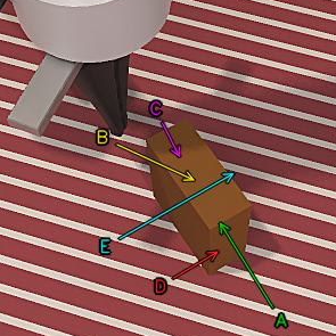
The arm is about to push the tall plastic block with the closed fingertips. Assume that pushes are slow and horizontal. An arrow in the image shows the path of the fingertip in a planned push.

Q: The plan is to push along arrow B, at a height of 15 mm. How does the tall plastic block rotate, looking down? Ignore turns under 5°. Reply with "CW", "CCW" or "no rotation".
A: CW
